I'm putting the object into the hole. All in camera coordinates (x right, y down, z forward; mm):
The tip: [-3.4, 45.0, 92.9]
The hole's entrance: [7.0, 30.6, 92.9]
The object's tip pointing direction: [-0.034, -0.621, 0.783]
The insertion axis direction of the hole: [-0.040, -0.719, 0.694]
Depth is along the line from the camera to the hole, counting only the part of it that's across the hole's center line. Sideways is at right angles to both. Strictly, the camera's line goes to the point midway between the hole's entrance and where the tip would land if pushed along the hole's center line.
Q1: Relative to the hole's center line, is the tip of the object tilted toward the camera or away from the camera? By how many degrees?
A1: Away, 8 degrees

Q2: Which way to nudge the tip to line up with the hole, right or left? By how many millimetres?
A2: Right, 11.2 mm

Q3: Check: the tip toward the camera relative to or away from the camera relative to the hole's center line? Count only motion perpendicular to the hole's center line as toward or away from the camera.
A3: Away
